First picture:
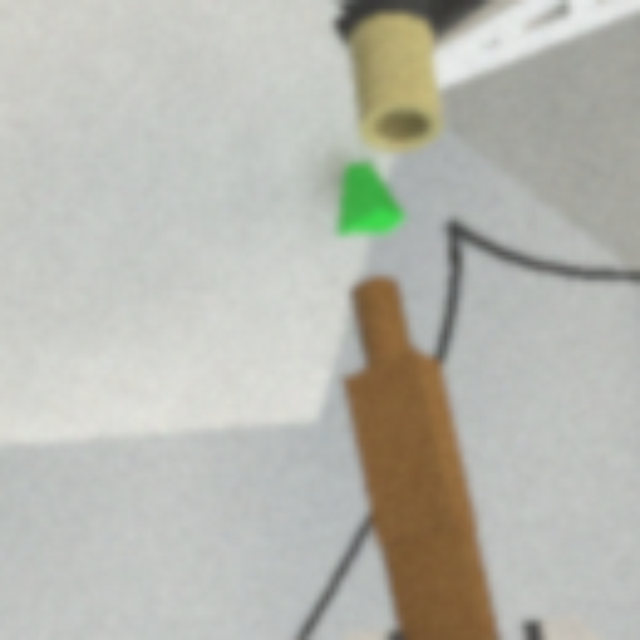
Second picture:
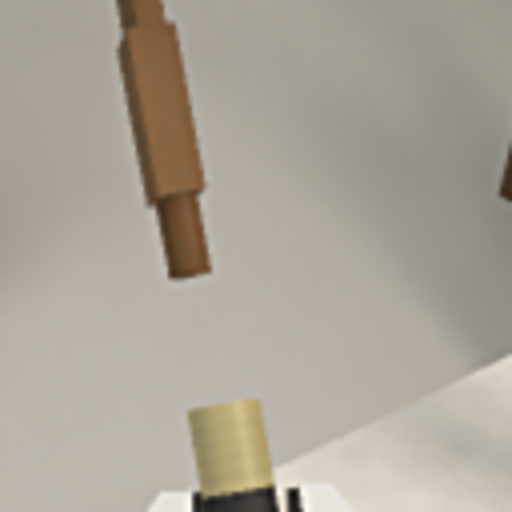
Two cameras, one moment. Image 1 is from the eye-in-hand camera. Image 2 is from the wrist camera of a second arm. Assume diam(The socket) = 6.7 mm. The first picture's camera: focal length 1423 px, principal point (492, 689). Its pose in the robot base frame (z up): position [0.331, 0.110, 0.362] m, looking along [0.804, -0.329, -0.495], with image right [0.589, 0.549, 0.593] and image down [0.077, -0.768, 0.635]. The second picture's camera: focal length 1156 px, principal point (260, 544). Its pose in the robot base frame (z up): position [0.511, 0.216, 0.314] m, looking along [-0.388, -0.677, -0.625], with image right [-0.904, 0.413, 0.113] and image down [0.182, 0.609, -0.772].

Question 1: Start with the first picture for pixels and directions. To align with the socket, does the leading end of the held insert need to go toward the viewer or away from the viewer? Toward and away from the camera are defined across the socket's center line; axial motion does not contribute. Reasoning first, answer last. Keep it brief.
The first picture: tip at (374, 288), socket at (400, 128)
The second picture: tip at (190, 276), socket at (223, 405)
Let g be the gap along the axis, d the offset away from the first picture's camera, and s the offset to the right in the first picture
s ≈ -5.1 mm
In the first picture it looks 16.8 mm out along the axis: 0.85 g + 0.53 d + 0.01 s = 16.8
In the second picture it looks -1.4 mm across the axis (right is positive): -0.97 d - 0.26 s = -1.4
Solving: g = 18.1 mm, d = 2.8 mm
Final answer: toward
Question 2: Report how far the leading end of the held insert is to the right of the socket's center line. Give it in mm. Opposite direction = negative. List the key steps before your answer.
Tip at (374, 288), socket at (400, 128)
Gap along the axis ≈ 18.2 mm
Pushed straight in, it lands at (359, 146)
Its miss has a component of 43.3 px to the left
Scale that way ≈ 8.51 px/mm
Offset = 43.3 / 8.51 = 5.1 mm
Final answer: -5.1
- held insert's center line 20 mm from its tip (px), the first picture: (408, 447)
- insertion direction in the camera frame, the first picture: [-0.11, -0.98, 0.18]
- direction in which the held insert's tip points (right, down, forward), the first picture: [-0.21, -0.96, 0.18]
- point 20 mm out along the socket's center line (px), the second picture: (197, 253)
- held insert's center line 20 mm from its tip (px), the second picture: (161, 124)
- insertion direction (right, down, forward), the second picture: [0.17, 0.98, 0.06]
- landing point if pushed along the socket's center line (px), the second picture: (214, 409)
